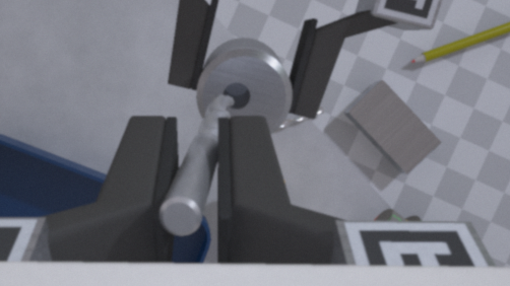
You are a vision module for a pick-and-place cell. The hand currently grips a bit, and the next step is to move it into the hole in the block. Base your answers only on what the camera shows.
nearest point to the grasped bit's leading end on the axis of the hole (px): (236, 102)
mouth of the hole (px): (236, 96)
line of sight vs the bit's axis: 13 degrees
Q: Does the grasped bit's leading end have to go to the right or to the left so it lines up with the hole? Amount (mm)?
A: right, 3.5 mm
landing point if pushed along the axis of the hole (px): (223, 93)
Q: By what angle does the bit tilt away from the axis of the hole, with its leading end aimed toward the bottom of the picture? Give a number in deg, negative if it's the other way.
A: 0
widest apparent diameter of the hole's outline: 28 px
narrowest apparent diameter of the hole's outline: 27 px
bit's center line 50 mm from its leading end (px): (200, 162)
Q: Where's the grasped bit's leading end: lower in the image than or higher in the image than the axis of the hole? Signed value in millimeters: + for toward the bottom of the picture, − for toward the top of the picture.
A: -0.6
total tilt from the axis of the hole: 3 degrees
